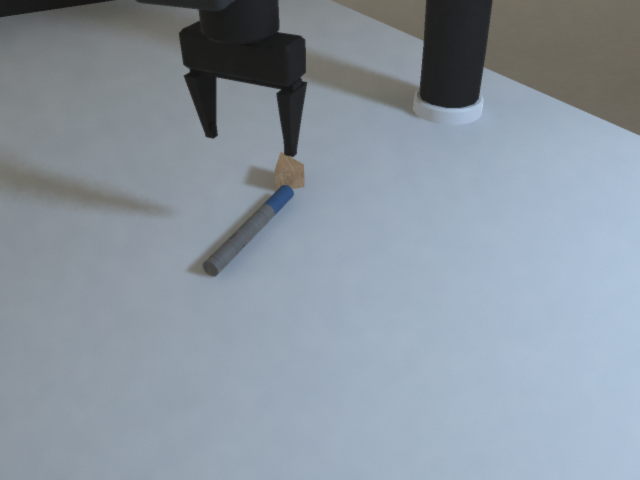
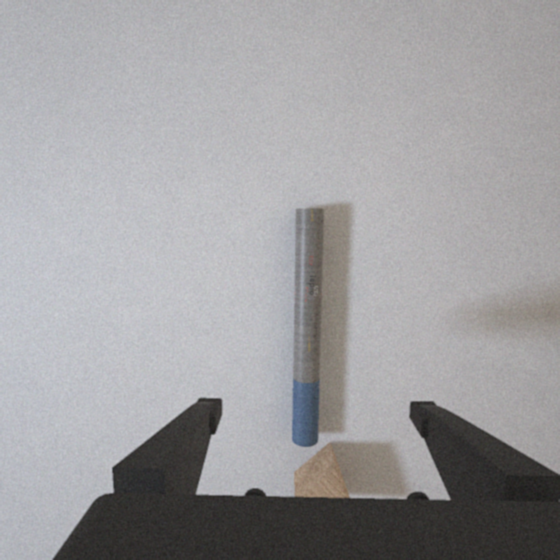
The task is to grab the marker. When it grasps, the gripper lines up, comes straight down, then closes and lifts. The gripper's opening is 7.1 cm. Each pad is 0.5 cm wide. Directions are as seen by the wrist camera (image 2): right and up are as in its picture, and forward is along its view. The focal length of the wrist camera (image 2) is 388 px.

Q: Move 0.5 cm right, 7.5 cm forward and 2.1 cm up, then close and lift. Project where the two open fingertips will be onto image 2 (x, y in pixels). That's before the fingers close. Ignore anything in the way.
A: (249, 327) and (373, 328)

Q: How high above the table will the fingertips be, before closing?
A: 1.4 cm

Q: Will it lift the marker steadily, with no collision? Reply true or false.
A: false

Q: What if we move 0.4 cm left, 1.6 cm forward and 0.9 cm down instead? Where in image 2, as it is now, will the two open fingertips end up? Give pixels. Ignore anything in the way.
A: (219, 416) and (387, 419)

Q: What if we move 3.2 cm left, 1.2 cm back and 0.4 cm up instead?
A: (126, 408) and (328, 411)

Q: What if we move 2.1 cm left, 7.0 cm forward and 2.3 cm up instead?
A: (204, 325) and (330, 326)

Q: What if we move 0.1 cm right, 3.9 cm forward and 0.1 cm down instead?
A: (236, 383) and (384, 385)
